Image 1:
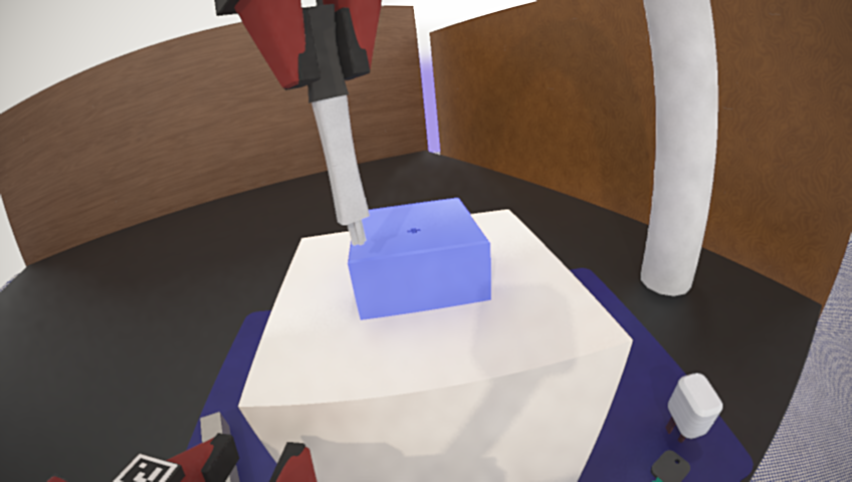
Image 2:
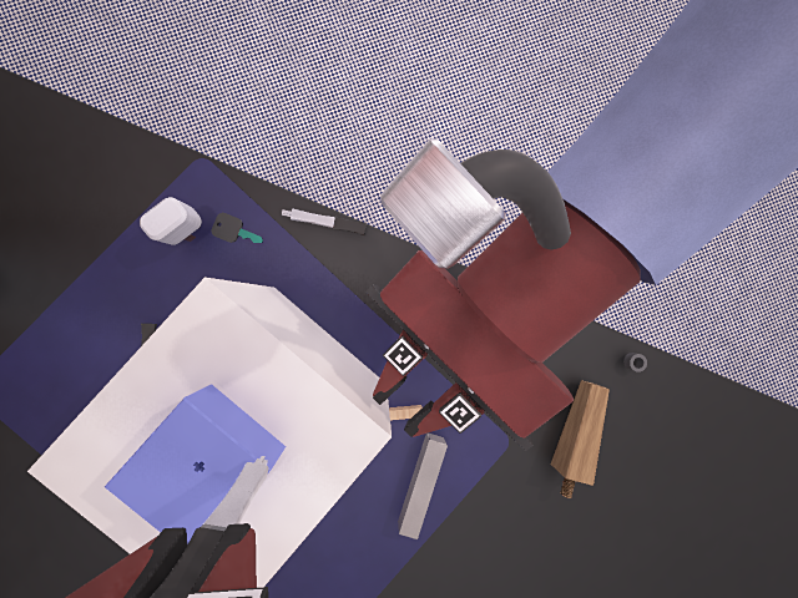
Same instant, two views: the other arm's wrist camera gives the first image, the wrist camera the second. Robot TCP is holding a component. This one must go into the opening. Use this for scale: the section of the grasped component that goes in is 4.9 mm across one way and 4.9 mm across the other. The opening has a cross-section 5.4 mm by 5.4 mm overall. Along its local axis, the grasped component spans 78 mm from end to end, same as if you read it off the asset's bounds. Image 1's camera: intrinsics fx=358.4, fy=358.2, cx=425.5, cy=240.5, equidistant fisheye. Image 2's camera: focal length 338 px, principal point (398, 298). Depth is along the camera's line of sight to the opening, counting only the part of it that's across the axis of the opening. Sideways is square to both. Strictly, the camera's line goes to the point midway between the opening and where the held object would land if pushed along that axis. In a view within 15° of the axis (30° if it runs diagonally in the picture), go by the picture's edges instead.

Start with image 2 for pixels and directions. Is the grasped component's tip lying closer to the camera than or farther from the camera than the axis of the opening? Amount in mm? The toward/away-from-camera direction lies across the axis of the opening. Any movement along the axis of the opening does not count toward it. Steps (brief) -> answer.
Image 2: tip at (262, 461), opening at (199, 466)
Image 1: tip at (359, 242), opening at (413, 230)
Let g be the gap along the axis, d the offset away from image 2's camera, and s the offset to the right in image 2
s ≈ 19.9 mm
In image 2 it looks -17.9 mm out along the axis: 0.57 g + 0.82 d - 0.07 s = -17.9
In image 1 it looks -1.9 mm out along the axis: 0.92 g + 0.39 d - 0.01 s = -1.9
Solving: g = 9.5 mm, d = -26.7 mm
Answer: Closer, 26.7 mm
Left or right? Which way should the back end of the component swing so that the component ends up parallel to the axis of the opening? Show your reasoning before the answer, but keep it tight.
Tip at (262, 461)
50 mm back along its center line: (213, 539)
If it were straight, that would be at (206, 537)
The difference has a component of 6.5 px right
At about 3.23 px/mm, that's 6.5 / 3.23 = 2.0 mm
Its back end leans asin(2.0 / 50) = 2° that way, so its tip points left
Answer: Left
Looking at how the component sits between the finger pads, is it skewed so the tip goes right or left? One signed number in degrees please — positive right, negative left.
-2
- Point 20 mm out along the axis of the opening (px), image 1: (408, 184)
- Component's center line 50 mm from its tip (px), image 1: (328, 95)
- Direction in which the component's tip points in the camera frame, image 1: [0.13, 0.89, 0.44]
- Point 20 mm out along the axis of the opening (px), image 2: (173, 490)
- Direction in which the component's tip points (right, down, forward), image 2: [-0.10, -0.01, 0.99]
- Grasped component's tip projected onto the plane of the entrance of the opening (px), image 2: (269, 451)
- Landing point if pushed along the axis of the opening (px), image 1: (364, 267)
